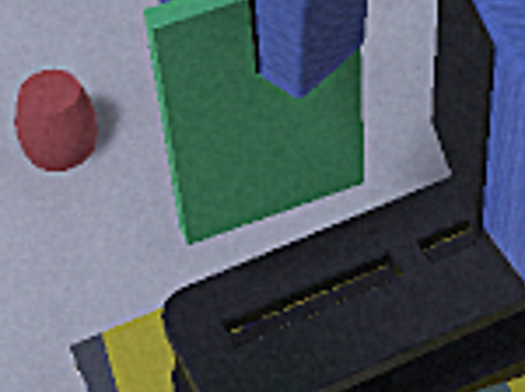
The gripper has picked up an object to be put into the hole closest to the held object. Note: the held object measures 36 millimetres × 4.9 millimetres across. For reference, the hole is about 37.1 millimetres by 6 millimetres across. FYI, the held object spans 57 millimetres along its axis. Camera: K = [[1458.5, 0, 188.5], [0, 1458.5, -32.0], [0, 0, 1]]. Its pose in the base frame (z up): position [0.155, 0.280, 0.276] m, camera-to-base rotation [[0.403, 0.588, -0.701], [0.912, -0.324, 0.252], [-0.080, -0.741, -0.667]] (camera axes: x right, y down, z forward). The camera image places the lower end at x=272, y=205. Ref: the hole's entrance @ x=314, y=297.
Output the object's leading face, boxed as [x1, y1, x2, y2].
[179, 165, 364, 246]
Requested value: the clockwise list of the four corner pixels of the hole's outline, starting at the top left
x=223, y=321, x=388, y=251, x=403, y=273, x=236, y=345
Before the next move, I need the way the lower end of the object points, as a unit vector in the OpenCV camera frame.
[0.10, 0.73, 0.67]
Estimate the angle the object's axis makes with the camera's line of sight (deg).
38.3°
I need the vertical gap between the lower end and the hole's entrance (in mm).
25 mm
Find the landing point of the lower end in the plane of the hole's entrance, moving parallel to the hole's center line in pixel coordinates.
x=277, y=285
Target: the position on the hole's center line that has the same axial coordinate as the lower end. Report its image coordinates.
x=311, y=217
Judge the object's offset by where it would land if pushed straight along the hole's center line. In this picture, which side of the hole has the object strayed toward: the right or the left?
It has strayed toward the left.
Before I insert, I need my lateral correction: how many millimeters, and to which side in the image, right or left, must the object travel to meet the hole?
7 mm, right
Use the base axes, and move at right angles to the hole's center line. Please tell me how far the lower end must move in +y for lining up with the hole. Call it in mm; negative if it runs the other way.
+5
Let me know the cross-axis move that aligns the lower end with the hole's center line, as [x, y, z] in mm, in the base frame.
[5.9, 5.2, 0.0]
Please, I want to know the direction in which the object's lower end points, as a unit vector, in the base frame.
[0.00, 0.02, -1.00]
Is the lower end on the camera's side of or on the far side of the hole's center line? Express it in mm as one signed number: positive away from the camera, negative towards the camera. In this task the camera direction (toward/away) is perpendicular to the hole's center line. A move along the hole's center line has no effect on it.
+3
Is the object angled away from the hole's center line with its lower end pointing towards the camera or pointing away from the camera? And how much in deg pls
Away, 0.5°
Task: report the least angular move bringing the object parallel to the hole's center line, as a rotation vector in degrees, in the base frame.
[-1, 0, 0]
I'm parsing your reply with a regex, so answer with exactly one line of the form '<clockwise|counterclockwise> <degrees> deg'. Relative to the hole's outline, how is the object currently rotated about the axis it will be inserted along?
clockwise 4.1 deg
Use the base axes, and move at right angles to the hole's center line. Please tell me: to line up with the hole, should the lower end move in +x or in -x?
+x
